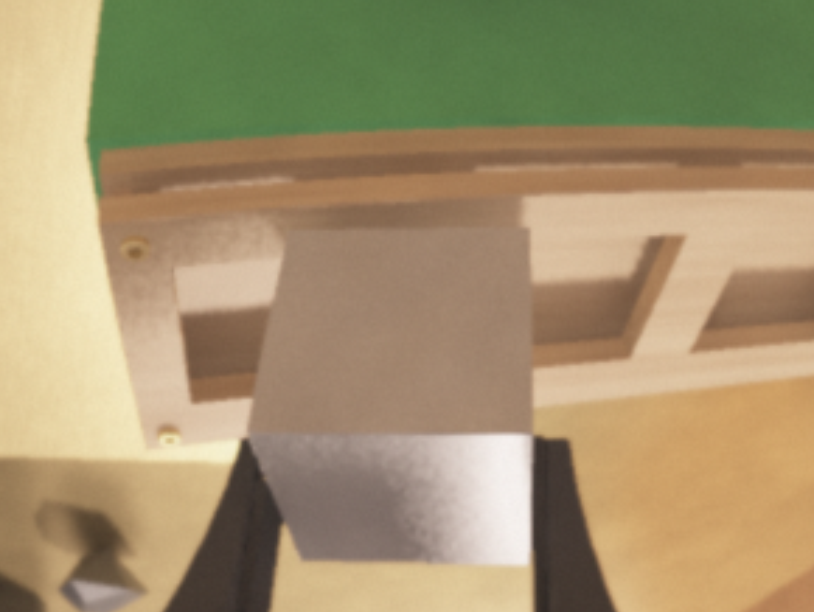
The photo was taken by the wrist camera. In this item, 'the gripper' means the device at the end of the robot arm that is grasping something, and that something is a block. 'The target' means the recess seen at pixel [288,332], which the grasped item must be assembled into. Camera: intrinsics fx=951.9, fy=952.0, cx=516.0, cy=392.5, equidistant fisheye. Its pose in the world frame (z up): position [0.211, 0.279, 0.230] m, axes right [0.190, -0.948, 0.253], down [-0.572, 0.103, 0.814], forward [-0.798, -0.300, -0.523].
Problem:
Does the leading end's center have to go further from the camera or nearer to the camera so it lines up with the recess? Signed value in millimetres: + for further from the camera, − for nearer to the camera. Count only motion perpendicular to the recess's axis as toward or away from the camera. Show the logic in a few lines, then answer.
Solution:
Leading end at x=417, y=308, recess at x=288, y=332
Gap along the axis ≈ 9.4 mm
Pushed straight in, it lands at x=406, y=266
Its miss has a component of 41.0 px nearer to the camera
Scale that way ≈ 3.61 px/mm
Offset = 41.0 / 3.61 = 11.4 mm
=> 11.4
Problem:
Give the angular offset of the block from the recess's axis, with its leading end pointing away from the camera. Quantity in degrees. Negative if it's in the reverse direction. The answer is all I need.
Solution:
4
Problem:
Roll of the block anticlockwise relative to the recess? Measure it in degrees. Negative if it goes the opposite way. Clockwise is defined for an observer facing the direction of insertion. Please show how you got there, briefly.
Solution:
Across its leading end, its midline runs from x=308, y=309 to x=529, y=307
Matched to the recess, that would run from x=306, y=295 to x=527, y=321
So it's rolled about 11° anticlockwise
=> 11
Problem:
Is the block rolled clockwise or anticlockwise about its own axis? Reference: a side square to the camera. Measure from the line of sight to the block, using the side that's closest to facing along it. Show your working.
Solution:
Across its leading end, its midline runs from x=308, y=309 to x=529, y=307
Square to the camera, that would run from x=306, y=298 to x=528, y=318
So it's rolled about 8° anticlockwise
=> anticlockwise
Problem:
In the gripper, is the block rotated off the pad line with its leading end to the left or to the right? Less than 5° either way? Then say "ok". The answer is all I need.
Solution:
ok
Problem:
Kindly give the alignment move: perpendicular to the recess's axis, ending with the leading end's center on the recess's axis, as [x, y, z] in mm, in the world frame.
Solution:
[-15.2, 20.4, 0.0]
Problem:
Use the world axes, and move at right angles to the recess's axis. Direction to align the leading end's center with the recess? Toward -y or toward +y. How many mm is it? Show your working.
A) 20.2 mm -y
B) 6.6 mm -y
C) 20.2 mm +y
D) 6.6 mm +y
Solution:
Move to the right ≈ -22.7 mm, along [0.18, -0.98, 0.00]
Move further from the camera ≈ 11.4 mm, along [-0.98, -0.18, 0.00]
y: -22.7 × -0.98 + 11.4 × -0.18 = 20.2 mm
=> C
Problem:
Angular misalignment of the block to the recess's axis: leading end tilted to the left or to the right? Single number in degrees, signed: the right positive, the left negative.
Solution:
15
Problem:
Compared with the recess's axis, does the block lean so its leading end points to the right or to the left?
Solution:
right
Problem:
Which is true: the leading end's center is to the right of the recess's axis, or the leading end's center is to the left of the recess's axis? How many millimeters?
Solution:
right, 22.7 mm
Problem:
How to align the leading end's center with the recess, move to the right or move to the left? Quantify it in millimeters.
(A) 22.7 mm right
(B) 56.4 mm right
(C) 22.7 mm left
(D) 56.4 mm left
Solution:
C
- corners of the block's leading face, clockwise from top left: x=288, y=229, x=530, y=226, x=528, y=376, x=325, y=376
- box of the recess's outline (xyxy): [171, 249, 405, 404]
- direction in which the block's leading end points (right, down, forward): [0.00, -0.80, 0.59]
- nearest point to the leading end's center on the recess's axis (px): x=295, y=373
